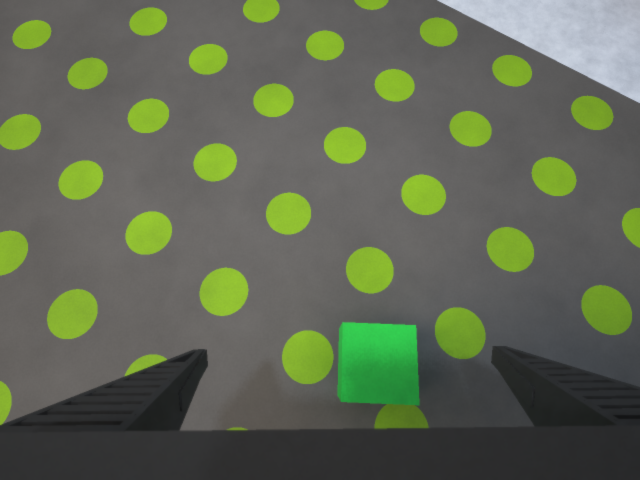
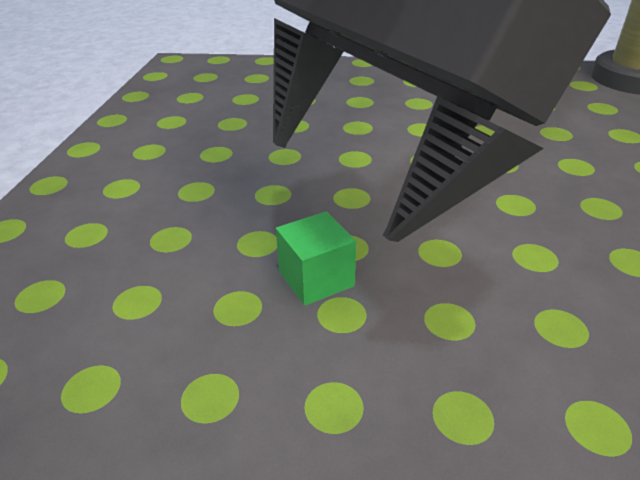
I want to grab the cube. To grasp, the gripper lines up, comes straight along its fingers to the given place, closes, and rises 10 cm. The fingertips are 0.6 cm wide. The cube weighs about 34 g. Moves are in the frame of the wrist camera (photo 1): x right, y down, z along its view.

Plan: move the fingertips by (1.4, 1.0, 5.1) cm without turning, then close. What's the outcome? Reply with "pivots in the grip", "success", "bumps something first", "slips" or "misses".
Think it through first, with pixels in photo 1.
Open fingertips: (269, 343) and (470, 341)
Their height above the table: 2.4 cm
Way in: clear.
The fingers overlap it by 1.3 cm from their tips.
Width at the pads: 3.3 cm
Once gripped, the pads press on it head-on.
Weight: about 34 g
Center of mass: (374, 362)
The pads can hold that.
Answer: success

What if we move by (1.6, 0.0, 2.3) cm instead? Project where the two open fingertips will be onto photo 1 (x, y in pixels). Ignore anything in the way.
(265, 339) and (505, 336)

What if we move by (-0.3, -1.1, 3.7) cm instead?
(227, 305) and (446, 302)

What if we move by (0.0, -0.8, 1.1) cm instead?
(216, 327) and (477, 324)

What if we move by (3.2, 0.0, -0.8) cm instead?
(300, 365) and (603, 361)

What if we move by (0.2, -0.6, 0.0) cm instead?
(213, 339) and (497, 336)

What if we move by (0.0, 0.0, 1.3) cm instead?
(218, 346) and (475, 343)

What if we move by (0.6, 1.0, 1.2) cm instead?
(233, 373) and (492, 370)
